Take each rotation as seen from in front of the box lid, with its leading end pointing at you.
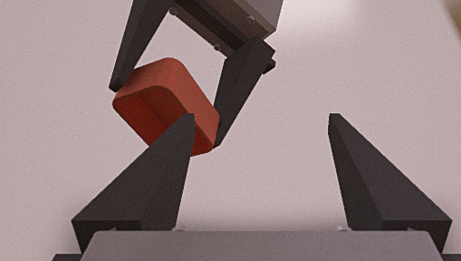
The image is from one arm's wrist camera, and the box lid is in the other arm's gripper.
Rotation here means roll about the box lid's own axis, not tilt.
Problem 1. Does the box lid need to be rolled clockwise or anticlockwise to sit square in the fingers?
Anticlockwise
